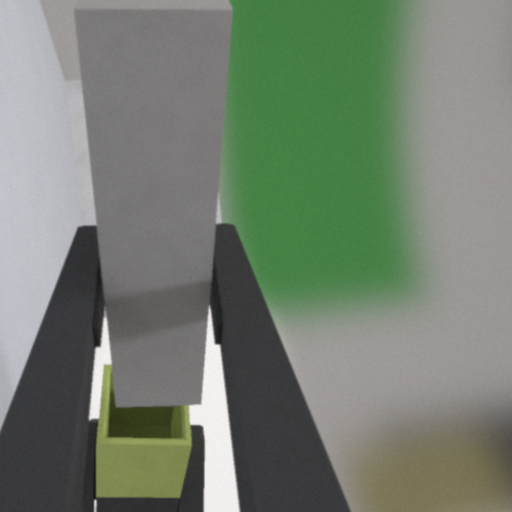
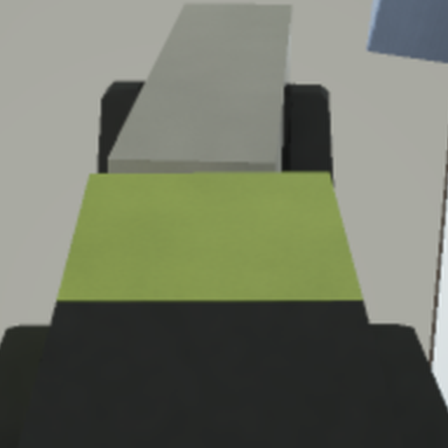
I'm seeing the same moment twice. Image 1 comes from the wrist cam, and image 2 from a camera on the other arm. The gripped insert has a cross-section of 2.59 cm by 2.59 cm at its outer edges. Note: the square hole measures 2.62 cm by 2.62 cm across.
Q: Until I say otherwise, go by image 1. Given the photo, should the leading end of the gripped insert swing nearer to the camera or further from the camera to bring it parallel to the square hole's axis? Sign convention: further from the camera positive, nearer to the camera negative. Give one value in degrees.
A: -1
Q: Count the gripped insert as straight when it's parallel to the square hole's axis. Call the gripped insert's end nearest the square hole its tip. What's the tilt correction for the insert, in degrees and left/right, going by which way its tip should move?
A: 5° left
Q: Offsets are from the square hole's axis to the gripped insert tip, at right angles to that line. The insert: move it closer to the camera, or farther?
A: Farther
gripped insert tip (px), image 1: [158, 370]
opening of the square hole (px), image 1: [144, 402]
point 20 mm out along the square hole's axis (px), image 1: [148, 367]
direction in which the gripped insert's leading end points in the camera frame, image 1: [-0.01, 0.79, 0.62]
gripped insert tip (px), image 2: [191, 239]
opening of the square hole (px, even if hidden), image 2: [209, 281]
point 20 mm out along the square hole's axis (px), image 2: [209, 226]
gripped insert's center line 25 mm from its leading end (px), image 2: [205, 184]
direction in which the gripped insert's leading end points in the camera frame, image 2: [-0.10, 0.46, -0.88]
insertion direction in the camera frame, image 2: [-0.01, 0.47, -0.88]
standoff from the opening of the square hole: 24.4 mm
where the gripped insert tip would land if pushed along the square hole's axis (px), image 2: [189, 307]
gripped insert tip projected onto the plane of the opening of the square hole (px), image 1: [152, 412]
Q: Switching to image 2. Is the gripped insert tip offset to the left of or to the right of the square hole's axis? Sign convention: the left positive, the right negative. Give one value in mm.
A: 2.8
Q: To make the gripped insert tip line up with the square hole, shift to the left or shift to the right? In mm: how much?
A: 2.8 mm right
